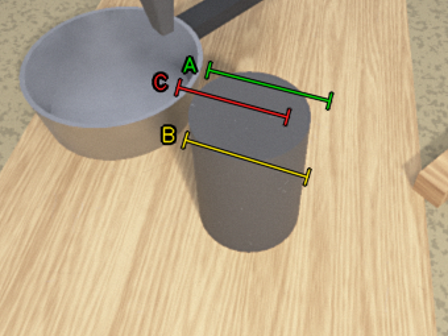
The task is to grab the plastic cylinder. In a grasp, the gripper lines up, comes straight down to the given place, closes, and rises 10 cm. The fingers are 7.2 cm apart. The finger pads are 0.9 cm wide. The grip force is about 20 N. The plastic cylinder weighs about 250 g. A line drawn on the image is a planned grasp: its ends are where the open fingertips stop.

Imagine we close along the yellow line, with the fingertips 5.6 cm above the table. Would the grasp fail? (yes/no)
no
